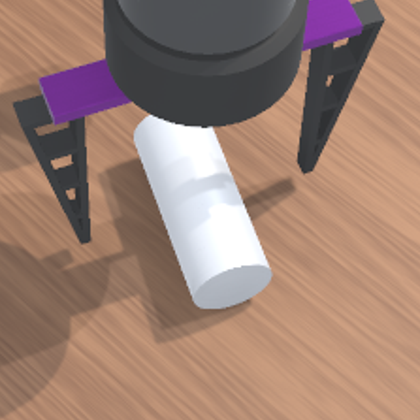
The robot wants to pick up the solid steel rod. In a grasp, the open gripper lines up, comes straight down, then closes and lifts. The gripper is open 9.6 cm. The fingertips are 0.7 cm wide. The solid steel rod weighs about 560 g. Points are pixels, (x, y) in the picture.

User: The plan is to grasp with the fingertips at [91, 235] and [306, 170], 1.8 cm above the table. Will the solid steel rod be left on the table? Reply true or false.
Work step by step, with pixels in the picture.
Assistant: Way in: clear.
The fingers overlap it by 1.6 cm from their tips.
Width at the pads: 3.3 cm
Once gripped, the pads press on it about 5° from head-on.
Weight: about 560 g
Center of mass: [200, 204], 0.0 cm horizontally from the middle of where it's gripped
The pads can hold that.
Answer: false
